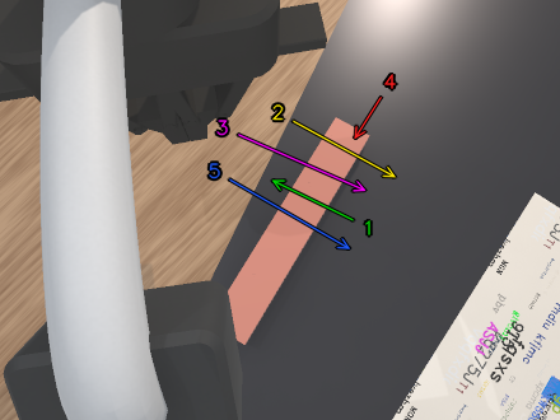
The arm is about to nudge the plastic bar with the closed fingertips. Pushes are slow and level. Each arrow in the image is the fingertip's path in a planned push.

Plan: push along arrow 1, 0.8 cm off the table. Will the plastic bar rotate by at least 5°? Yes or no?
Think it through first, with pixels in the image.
The push goes from (353, 220) to (273, 180).
In the image, it goes mostly left.
The center of mass is at (292, 227).
The push's line passes above the center of mass.
Pushing left, above the center of mass, turns it counterclockwise.
Answer: Yes
